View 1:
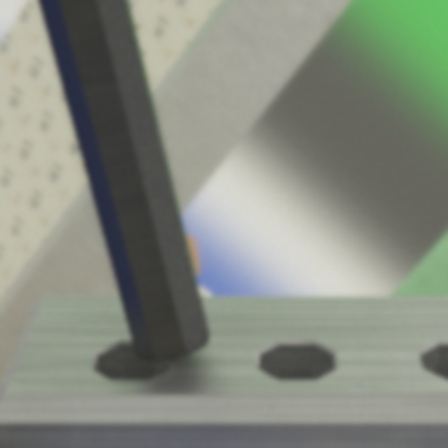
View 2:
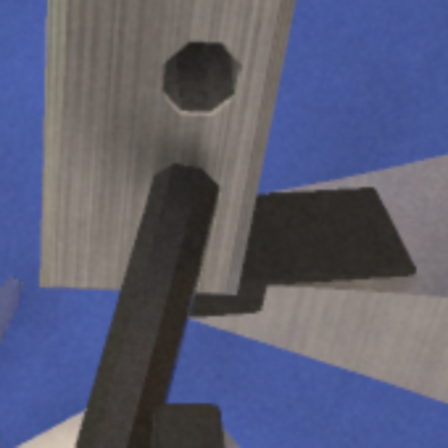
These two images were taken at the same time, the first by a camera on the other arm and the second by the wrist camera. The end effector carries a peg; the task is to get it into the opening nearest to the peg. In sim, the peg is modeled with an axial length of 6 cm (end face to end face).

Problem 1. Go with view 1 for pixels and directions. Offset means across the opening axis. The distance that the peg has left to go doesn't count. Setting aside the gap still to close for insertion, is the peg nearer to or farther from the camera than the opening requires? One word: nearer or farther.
nearer
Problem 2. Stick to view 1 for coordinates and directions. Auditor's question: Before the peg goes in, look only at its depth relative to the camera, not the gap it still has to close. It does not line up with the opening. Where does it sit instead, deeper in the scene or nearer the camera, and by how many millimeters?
Nearer the camera, 0.6 mm
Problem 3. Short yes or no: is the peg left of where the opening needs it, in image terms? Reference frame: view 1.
No
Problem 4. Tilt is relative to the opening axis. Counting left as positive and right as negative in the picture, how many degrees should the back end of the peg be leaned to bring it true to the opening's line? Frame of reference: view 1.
-10.0°
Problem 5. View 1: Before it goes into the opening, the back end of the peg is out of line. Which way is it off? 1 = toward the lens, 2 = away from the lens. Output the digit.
2
